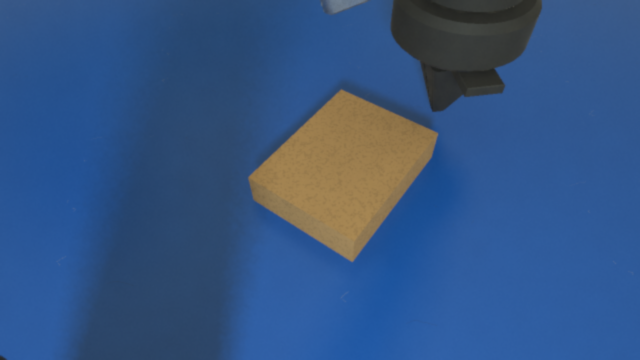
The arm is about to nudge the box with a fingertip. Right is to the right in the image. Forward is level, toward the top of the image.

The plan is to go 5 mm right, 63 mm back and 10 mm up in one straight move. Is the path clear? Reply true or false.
true
